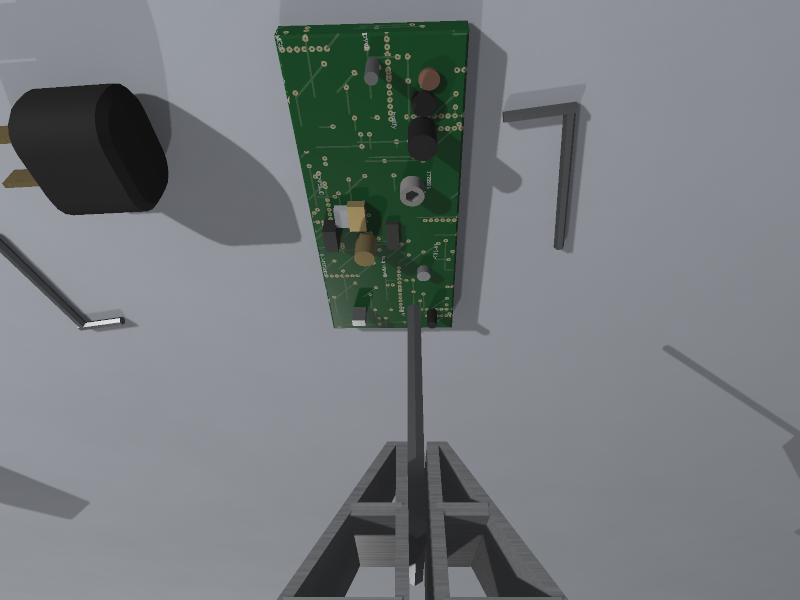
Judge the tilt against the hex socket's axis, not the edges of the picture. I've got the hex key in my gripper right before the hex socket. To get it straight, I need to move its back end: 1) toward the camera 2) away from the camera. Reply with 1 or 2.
2
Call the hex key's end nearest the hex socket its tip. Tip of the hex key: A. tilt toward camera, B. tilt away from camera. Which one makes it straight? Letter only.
A
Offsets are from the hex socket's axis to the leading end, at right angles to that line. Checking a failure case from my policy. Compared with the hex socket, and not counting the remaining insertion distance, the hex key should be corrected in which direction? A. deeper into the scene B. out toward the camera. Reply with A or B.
A
